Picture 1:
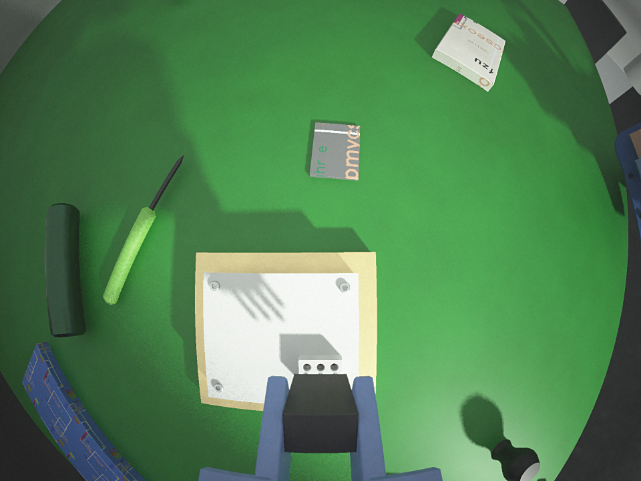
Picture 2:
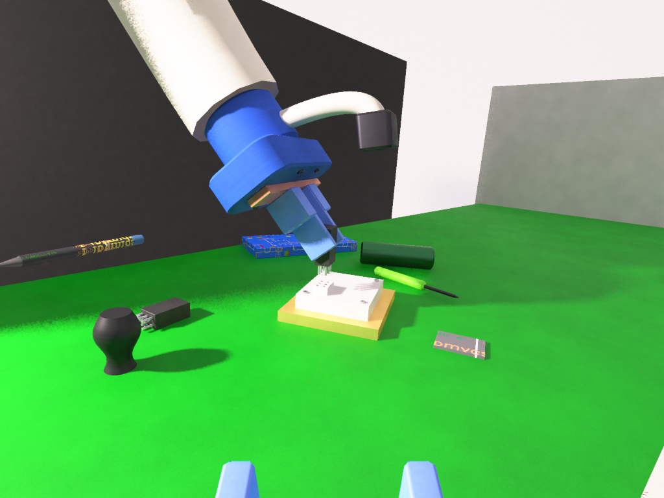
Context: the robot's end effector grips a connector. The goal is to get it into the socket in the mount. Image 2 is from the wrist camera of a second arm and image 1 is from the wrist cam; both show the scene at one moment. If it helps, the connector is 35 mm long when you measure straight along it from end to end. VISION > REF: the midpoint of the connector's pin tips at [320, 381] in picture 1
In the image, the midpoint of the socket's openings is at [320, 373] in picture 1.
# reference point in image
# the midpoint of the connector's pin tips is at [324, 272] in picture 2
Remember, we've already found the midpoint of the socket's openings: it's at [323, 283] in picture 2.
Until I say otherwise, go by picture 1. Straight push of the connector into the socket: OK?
Yes. It's lined up and straight, so slide it straight in.

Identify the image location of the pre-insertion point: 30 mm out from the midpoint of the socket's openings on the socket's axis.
[320, 408]

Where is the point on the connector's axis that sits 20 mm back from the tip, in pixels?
[320, 406]

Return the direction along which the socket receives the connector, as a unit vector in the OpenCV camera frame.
[0.00, 0.17, 0.99]

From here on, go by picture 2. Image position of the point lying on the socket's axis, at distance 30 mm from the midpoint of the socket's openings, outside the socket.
[326, 245]

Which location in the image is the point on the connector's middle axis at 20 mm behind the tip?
[325, 246]

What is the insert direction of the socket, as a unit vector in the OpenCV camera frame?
[-0.06, 0.97, 0.24]

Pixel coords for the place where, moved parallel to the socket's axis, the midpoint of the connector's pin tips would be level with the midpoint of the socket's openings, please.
[323, 283]

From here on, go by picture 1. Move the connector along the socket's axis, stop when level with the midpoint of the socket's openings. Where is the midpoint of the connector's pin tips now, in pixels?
[320, 373]
